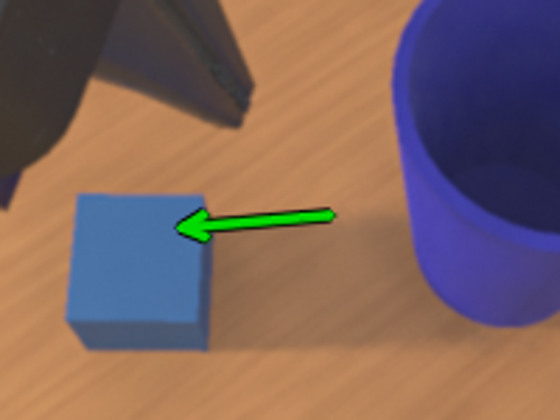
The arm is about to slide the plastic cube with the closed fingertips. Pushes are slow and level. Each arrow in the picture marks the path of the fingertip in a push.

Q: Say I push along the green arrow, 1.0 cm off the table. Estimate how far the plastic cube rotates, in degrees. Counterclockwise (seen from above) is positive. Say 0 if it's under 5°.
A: 37
